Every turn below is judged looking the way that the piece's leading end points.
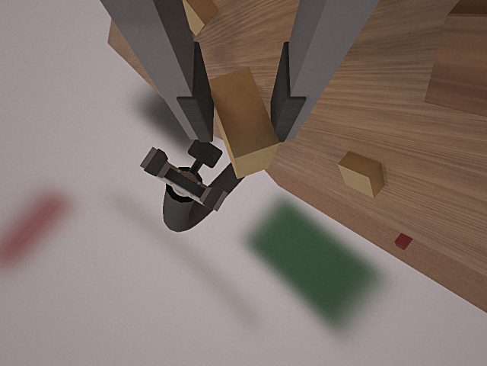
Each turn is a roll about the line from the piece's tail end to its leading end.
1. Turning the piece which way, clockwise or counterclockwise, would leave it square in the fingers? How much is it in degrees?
Clockwise, 20°

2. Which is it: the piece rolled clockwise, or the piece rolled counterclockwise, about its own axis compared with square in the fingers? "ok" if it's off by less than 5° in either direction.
Counterclockwise
